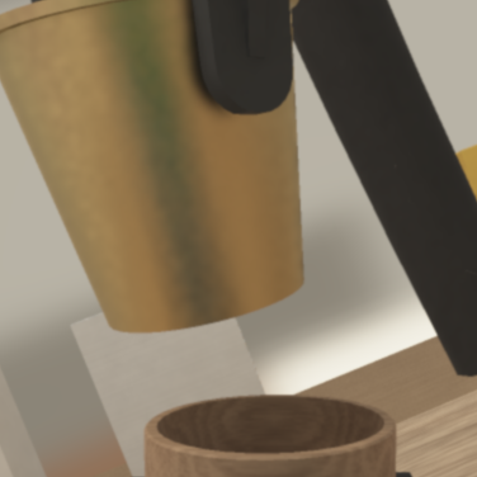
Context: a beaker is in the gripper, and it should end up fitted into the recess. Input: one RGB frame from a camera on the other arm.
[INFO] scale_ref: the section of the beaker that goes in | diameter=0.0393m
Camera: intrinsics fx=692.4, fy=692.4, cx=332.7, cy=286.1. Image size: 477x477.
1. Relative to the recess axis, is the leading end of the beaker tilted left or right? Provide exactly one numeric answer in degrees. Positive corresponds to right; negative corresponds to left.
12
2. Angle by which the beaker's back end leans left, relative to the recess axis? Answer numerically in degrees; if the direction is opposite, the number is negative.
12
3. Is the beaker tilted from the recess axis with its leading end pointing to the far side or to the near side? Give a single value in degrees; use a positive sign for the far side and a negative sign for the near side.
9
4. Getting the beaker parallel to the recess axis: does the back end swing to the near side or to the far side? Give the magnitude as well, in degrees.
Far side, 9°
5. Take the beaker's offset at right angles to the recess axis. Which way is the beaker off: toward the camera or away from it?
Away from the camera, 12.6 mm.
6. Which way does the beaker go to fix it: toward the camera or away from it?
Toward the camera, 12.6 mm.
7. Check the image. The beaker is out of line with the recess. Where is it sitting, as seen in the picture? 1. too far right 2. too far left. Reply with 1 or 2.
2
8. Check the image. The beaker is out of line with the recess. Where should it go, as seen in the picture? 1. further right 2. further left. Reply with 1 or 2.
1
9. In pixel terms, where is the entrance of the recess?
(272, 420)
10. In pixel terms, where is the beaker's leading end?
(208, 298)
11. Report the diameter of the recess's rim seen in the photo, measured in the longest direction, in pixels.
228 px
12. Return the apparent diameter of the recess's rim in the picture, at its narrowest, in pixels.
57 px
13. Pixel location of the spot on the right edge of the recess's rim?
(382, 417)
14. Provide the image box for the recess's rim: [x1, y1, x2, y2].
[156, 396, 384, 453]
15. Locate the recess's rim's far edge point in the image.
(267, 396)
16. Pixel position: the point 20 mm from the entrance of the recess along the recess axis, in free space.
(272, 313)
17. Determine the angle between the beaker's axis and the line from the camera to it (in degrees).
77°
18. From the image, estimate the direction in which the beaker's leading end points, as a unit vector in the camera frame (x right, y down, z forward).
[0.18, 0.95, 0.24]
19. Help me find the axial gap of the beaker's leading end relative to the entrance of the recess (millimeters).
21.8 mm
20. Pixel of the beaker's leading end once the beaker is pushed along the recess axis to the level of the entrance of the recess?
(208, 406)
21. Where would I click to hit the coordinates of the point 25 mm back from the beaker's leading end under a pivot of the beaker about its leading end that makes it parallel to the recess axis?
(207, 173)
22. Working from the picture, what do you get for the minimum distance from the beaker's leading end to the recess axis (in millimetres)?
17.6 mm
